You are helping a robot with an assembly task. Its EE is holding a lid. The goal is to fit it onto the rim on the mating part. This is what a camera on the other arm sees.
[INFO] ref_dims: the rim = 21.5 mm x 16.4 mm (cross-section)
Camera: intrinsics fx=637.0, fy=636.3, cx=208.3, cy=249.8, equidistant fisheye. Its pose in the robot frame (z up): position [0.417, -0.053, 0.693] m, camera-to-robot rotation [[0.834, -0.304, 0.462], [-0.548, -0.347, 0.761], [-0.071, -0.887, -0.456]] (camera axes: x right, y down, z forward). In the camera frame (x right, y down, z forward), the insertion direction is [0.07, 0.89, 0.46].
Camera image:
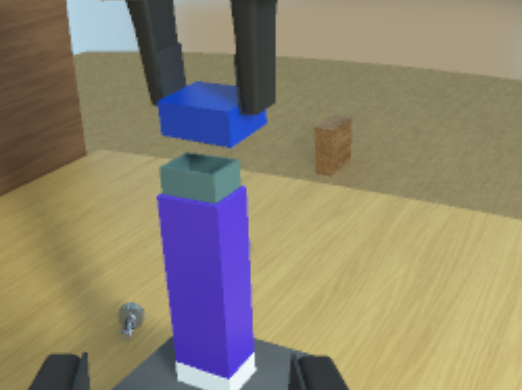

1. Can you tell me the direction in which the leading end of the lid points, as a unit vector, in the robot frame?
[0.07, 0.07, -1.00]

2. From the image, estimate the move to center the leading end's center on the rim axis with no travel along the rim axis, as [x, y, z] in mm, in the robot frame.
[-4.5, 3.8, 0.0]

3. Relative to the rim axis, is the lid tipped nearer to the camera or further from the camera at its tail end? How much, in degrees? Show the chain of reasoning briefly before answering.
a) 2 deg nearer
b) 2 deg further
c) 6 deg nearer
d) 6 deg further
If it were straight, the lid would be seen about 74° from end-on
It's seen about 68° from end-on
Its tail end leans 74 - 68 = 6° nearer to the camera, so its leading end points further from the camera
=> c

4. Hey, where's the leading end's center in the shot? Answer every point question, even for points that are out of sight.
(214, 129)

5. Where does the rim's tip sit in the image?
(199, 163)

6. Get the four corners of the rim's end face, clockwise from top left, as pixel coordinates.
(159, 167), (186, 152), (239, 159), (213, 175)

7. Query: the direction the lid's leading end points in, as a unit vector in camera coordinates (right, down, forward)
[0.09, 0.84, 0.54]

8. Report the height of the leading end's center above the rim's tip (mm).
11.5

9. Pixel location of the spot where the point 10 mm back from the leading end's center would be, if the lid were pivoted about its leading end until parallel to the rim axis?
(212, 100)

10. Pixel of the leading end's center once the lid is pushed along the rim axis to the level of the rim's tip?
(216, 162)
